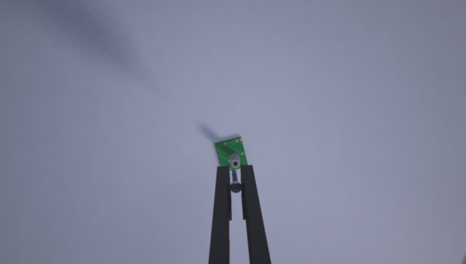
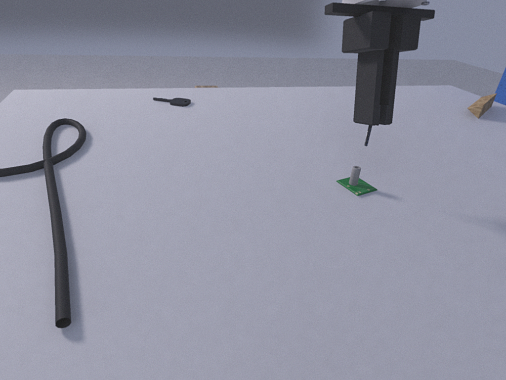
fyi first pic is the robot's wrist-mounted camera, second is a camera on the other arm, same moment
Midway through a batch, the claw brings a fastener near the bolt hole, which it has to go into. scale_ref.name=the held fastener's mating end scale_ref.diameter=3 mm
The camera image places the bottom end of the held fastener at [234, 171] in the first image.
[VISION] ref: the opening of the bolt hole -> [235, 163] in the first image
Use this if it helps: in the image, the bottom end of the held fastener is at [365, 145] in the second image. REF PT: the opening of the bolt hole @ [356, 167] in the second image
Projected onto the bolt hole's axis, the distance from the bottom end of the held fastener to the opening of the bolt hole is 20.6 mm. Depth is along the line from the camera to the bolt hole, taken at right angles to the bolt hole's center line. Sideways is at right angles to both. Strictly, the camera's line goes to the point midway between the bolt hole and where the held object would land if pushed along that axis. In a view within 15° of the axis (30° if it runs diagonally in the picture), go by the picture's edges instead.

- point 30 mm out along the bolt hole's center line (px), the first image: [237, 181]
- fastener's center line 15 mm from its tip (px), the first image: [235, 181]
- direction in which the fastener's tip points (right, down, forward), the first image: [-0.04, -0.17, 0.99]
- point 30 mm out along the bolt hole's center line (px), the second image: [365, 133]
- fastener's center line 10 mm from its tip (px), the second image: [368, 134]
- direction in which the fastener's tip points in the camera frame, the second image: [-0.05, 0.85, 0.53]
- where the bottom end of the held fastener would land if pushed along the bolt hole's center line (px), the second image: [360, 168]
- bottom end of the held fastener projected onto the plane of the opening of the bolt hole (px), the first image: [233, 160]

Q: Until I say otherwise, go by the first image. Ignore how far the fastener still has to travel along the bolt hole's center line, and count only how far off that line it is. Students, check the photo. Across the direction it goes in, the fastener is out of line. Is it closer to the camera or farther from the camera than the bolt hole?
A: Closer

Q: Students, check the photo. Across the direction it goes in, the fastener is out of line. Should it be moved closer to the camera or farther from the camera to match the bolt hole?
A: Farther

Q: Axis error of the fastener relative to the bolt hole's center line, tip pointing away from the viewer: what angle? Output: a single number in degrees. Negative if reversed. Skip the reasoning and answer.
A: +1

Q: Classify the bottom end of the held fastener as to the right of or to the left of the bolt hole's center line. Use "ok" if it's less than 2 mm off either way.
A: ok

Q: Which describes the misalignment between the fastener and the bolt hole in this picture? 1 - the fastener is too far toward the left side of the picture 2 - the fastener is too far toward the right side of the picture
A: 1

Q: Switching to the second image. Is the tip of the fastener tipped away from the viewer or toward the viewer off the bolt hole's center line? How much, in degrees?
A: 1 degree away
